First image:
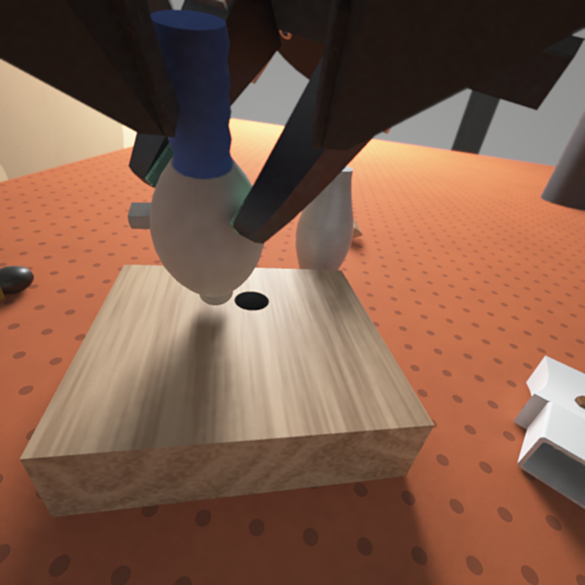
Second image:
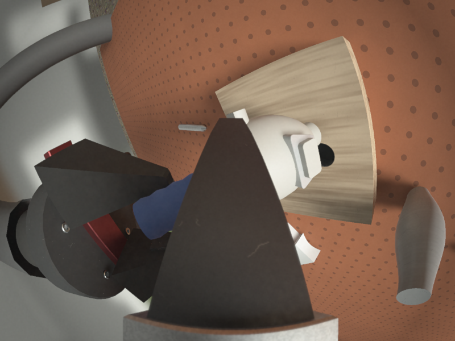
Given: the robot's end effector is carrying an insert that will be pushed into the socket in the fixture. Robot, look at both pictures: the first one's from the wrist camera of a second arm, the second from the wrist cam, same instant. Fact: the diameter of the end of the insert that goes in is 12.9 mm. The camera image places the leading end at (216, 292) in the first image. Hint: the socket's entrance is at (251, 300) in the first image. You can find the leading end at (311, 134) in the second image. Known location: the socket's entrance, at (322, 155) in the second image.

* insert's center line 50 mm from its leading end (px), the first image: (204, 175)
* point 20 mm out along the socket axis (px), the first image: (254, 256)
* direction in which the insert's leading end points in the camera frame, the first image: [-0.11, 0.64, 0.76]
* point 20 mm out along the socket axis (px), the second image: (309, 174)
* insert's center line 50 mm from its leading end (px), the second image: (224, 180)
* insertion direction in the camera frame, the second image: [0.68, -0.50, 0.53]
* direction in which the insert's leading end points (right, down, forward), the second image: [0.86, -0.43, 0.29]
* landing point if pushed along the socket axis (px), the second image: (314, 131)
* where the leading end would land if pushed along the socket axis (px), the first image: (216, 302)
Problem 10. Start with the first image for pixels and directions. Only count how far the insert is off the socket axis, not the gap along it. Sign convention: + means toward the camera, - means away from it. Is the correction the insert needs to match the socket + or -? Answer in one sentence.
The correction is -.
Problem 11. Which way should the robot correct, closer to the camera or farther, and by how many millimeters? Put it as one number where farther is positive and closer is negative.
+1.9 mm
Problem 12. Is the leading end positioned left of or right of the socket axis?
left
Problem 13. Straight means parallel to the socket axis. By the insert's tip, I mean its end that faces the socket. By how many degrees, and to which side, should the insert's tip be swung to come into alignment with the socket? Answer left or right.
2 degrees, left
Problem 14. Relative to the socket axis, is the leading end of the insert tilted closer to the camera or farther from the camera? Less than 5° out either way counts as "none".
farther
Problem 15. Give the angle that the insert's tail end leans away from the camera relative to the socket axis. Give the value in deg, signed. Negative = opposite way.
-18
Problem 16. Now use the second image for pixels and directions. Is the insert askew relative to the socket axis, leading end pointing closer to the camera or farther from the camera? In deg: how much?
closer, 11°
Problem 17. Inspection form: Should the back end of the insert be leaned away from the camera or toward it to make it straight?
The back end should be leaned 11° toward the camera.
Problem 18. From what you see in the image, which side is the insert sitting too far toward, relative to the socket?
The left
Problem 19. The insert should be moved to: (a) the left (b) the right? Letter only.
b
